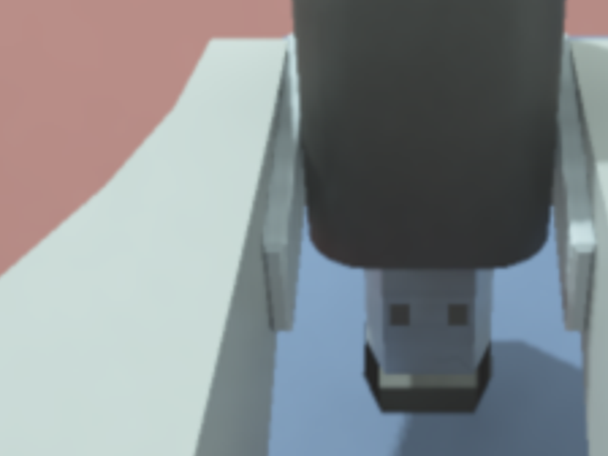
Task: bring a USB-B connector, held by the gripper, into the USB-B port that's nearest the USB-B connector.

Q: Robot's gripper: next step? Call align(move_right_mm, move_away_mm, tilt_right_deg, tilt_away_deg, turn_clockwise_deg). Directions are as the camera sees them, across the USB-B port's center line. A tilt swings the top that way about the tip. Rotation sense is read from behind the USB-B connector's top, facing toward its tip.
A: align(-0.1, -0.1, 0, 0, 0)
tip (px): (428, 332)
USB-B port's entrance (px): (427, 366)
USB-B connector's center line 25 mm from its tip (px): (428, 19)
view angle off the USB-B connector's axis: 42 deg
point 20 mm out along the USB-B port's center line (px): (427, 135)
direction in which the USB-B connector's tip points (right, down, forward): [0.00, 0.79, 0.61]
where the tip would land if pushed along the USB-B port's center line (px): (428, 365)
